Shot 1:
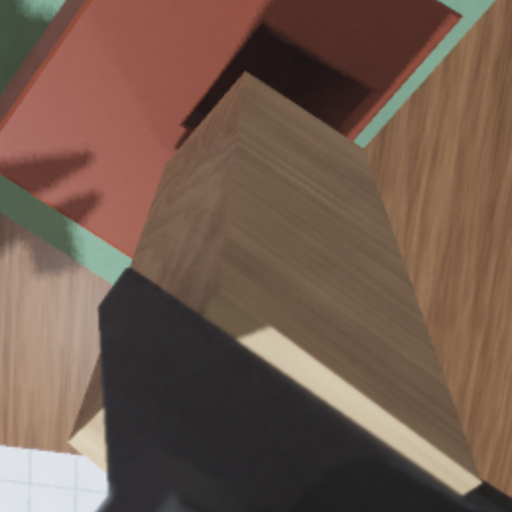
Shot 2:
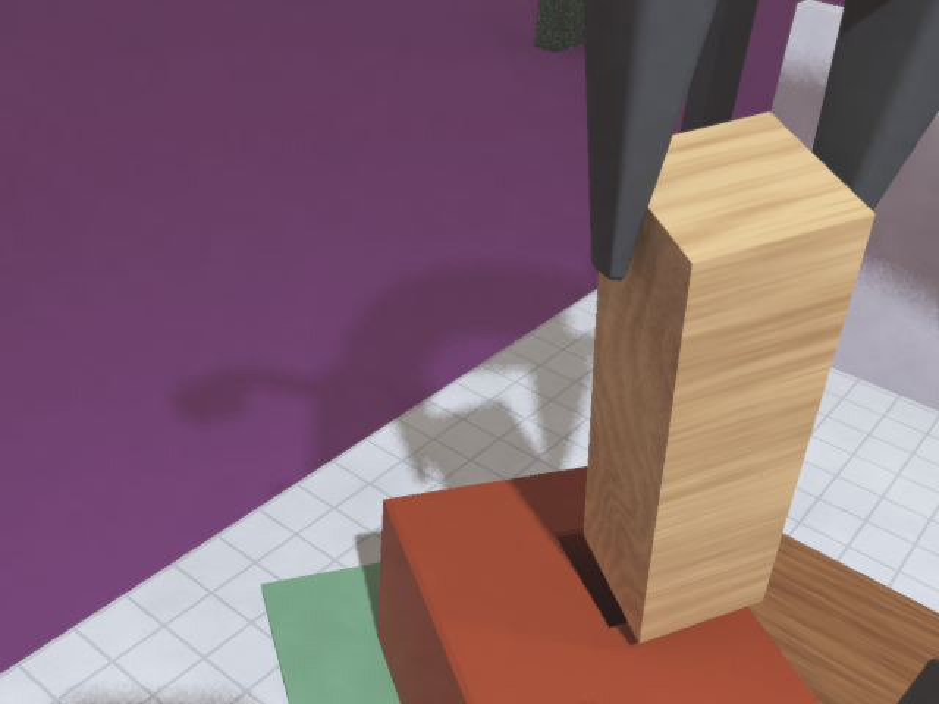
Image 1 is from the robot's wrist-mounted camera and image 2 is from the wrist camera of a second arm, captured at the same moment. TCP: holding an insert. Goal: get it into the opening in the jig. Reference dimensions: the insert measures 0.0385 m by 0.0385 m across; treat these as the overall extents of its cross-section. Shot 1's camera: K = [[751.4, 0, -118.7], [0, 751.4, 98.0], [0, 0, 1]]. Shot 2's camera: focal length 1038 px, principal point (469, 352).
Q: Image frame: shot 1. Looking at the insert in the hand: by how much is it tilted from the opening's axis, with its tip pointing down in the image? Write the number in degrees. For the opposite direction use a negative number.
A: -3

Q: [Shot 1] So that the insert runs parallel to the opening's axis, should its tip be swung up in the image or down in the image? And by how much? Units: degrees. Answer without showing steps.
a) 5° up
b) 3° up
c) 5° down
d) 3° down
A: d

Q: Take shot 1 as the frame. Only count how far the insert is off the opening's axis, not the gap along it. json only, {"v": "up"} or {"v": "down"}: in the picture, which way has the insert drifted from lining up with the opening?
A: {"v": "down"}

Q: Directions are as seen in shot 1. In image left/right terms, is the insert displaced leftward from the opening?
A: Yes

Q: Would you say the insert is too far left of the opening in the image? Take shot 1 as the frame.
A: Yes

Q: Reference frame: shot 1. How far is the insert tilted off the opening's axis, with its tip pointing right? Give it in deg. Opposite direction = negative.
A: 14

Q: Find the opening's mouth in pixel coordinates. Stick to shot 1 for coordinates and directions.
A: (275, 108)

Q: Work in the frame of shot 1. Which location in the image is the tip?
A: (258, 157)

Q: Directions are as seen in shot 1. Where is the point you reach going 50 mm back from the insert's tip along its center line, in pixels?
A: (257, 222)

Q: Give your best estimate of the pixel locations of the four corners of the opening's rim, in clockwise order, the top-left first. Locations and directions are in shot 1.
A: (262, 23), (373, 91), (287, 189), (183, 123)

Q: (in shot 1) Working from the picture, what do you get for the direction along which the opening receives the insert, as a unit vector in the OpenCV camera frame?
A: [0.20, -0.23, 0.95]

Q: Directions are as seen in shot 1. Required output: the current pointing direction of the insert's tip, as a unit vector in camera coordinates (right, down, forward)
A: [0.44, -0.26, 0.86]

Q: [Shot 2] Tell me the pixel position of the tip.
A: (670, 566)

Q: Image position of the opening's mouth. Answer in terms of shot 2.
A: (639, 566)

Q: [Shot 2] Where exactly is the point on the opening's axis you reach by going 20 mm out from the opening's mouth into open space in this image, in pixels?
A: (650, 517)

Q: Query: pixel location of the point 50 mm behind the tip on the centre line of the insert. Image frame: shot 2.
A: (688, 459)

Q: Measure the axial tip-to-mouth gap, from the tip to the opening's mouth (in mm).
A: 13.2 mm

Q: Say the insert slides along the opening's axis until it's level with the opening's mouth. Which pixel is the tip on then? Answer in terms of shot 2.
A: (662, 598)

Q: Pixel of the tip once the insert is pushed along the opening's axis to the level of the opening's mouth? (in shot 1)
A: (247, 144)

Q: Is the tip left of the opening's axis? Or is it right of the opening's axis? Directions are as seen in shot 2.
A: right
